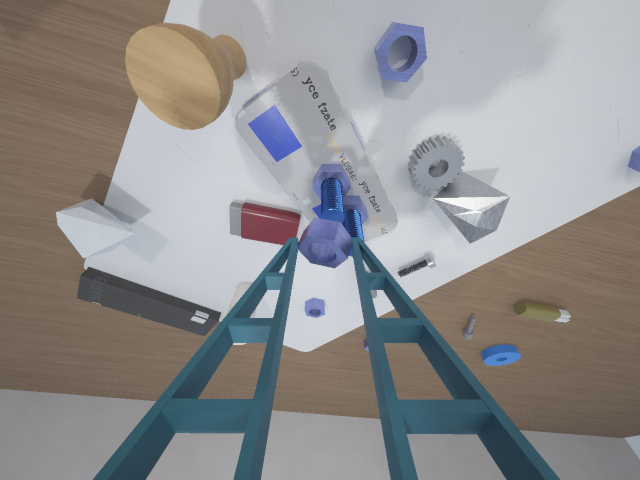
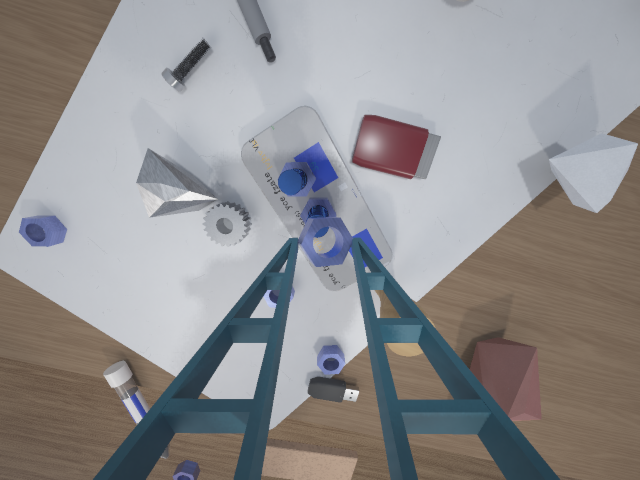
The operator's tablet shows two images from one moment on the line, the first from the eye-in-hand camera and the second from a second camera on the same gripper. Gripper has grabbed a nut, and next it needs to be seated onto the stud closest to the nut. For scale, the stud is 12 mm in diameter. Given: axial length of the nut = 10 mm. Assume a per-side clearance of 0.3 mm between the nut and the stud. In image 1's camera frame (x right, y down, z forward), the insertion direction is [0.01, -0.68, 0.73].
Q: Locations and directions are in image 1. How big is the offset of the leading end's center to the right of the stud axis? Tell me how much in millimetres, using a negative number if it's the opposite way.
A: -2.3

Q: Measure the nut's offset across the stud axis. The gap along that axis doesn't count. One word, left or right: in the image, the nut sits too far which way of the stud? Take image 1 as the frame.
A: left

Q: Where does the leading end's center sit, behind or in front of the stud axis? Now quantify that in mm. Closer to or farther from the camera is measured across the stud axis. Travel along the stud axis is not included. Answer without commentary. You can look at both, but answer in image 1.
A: 2.4 mm in front

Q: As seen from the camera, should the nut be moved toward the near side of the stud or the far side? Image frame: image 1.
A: far

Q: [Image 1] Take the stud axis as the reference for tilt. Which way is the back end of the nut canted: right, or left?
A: It's canted left.

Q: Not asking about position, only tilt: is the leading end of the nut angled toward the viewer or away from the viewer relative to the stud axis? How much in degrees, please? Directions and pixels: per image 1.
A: 9 degrees toward

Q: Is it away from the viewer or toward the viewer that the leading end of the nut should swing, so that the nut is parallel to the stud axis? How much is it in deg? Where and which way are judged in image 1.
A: 9 degrees away
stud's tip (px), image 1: (332, 218)
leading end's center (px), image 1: (328, 234)
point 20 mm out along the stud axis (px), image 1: (333, 247)
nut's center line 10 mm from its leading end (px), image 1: (321, 252)
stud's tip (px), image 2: (317, 226)
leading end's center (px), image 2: (321, 239)
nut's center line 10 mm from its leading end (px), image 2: (328, 242)
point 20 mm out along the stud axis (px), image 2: (315, 237)
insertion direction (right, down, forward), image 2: [0.00, -0.29, 0.96]
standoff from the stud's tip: 14.2 mm
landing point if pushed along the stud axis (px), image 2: (322, 231)
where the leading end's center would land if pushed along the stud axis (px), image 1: (327, 215)

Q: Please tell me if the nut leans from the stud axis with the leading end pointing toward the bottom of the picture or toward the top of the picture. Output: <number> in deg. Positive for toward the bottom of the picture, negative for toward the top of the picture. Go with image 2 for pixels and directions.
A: 9
